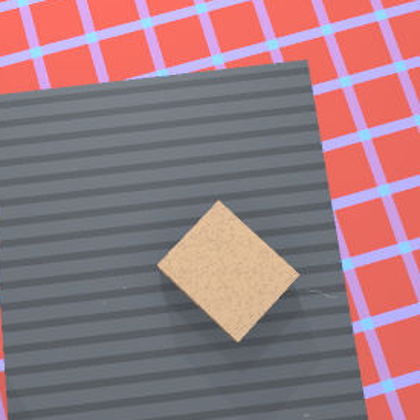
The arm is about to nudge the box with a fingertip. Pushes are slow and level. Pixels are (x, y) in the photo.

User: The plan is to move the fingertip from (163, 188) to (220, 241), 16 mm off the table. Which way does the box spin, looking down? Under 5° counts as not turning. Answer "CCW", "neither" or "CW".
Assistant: CW
